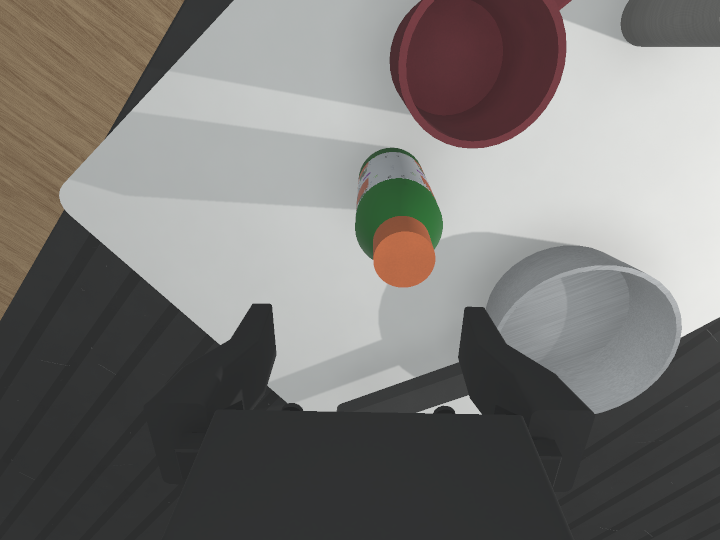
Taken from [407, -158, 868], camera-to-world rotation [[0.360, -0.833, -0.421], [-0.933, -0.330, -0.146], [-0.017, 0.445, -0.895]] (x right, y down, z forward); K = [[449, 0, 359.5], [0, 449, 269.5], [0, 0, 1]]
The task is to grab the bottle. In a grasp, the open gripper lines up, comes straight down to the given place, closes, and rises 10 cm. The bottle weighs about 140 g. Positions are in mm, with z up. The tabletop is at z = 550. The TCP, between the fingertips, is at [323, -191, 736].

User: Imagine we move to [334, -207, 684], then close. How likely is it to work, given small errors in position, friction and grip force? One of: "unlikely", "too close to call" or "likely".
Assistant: too close to call

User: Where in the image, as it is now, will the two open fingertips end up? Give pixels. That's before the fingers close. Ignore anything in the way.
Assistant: [336, 258] and [482, 260]

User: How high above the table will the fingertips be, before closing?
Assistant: 134 mm

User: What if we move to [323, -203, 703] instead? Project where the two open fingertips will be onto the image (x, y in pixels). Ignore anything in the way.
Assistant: [316, 295] and [472, 298]

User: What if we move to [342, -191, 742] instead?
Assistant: [287, 296] and [491, 299]
